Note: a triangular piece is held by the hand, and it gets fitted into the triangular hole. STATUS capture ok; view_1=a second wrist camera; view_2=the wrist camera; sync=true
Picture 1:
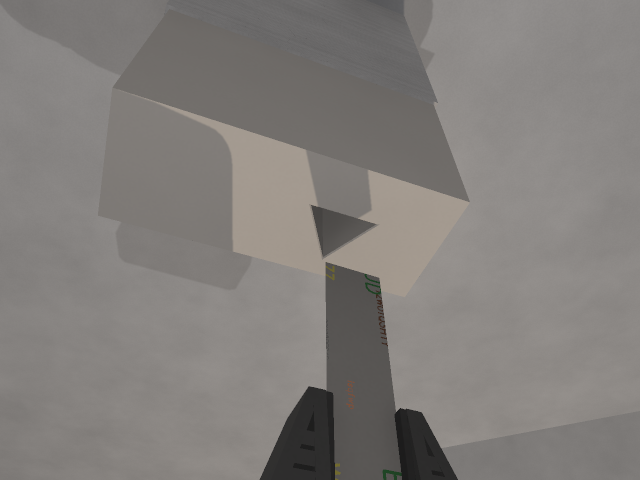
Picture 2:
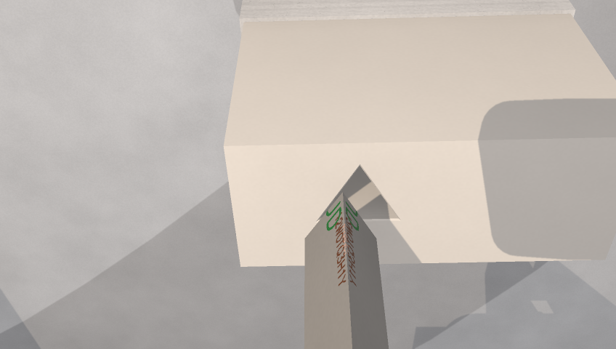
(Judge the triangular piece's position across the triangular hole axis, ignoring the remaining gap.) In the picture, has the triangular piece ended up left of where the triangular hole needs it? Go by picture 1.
No
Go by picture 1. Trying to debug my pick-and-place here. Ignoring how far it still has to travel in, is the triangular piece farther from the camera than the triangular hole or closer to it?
Farther
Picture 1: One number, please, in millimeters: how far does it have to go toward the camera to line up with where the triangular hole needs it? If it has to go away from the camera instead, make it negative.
+7.1 mm
